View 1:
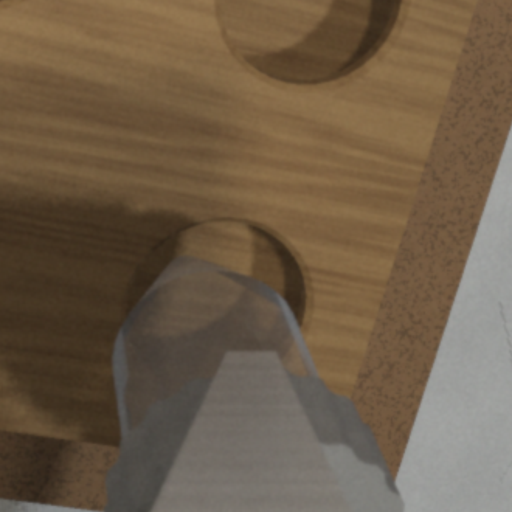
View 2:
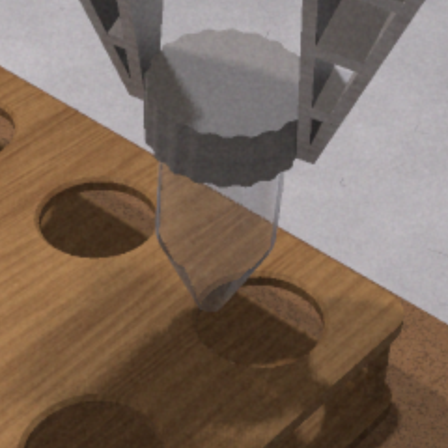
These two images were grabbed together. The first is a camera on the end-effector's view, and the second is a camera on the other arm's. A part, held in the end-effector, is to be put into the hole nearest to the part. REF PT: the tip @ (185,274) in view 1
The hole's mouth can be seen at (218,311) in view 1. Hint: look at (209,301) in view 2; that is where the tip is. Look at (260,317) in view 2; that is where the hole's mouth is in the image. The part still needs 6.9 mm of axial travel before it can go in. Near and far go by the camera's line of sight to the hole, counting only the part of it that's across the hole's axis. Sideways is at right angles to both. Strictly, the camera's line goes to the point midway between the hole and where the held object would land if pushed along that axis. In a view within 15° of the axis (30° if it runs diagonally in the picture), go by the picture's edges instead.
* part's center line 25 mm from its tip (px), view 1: (209,361)
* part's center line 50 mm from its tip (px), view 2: (224,140)
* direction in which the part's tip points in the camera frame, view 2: [-0.08, 0.68, 0.72]
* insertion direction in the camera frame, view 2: [-0.03, 0.75, 0.66]
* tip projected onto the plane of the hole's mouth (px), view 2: (209,322)
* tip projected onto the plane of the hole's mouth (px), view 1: (177,257)
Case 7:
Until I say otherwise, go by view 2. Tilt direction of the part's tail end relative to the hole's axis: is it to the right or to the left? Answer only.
right
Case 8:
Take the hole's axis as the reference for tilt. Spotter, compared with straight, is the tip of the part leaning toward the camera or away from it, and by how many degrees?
Away from the camera, 5°
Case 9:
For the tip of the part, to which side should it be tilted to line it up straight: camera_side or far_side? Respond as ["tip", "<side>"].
["tip", "camera_side"]
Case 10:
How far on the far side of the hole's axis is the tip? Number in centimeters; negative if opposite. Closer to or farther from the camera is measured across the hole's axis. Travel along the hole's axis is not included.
-0.22
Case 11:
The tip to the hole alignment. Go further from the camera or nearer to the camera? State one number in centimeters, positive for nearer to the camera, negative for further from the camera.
-0.22
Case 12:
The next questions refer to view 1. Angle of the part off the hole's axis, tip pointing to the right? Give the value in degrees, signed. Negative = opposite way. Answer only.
+5
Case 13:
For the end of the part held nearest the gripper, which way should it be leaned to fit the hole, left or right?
right
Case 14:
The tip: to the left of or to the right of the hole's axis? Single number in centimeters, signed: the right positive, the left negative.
-0.21
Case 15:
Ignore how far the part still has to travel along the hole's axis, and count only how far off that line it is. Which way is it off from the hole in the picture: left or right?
Left
